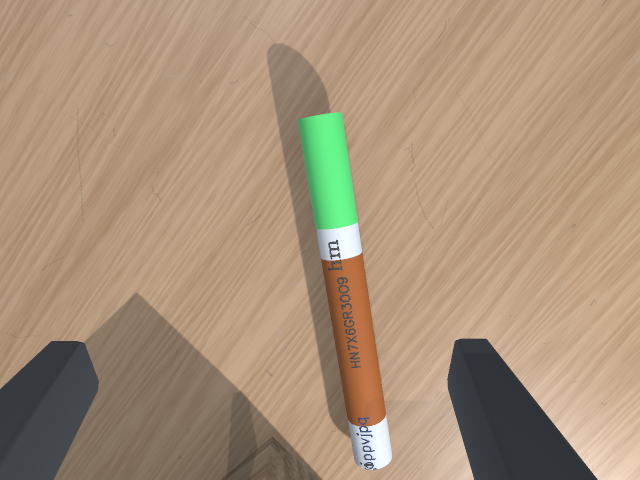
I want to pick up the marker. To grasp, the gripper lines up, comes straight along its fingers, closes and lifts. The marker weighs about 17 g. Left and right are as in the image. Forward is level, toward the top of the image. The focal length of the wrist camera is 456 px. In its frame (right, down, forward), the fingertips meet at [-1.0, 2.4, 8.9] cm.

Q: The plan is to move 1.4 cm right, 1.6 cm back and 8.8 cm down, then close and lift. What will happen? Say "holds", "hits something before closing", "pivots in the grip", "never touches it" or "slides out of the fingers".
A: holds
